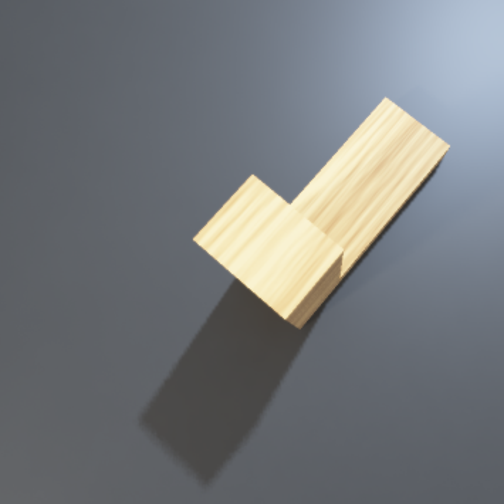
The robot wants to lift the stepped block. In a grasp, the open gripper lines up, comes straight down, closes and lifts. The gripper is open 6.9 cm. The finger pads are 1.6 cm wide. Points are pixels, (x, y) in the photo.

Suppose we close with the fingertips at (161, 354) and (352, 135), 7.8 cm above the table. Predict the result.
The fingers miss it, and close on air.
